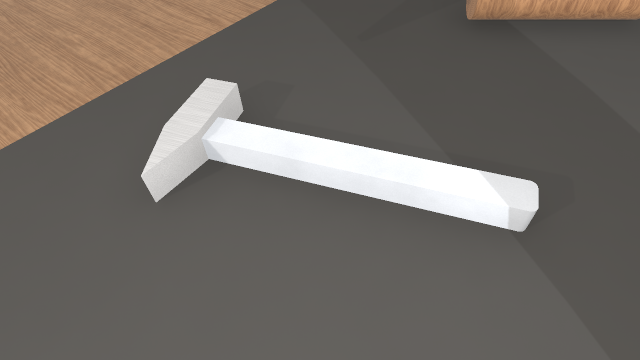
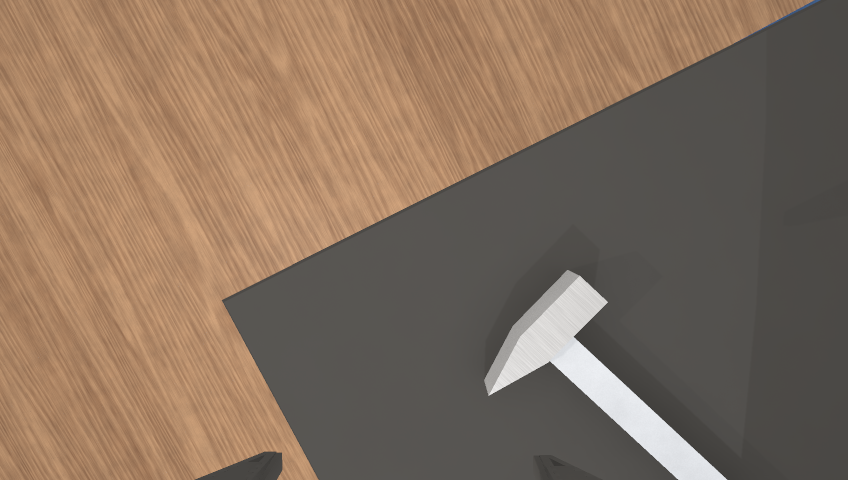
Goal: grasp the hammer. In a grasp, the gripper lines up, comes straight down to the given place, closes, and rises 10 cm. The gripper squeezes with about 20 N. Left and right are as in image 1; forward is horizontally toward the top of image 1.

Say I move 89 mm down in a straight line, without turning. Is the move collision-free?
Yes.
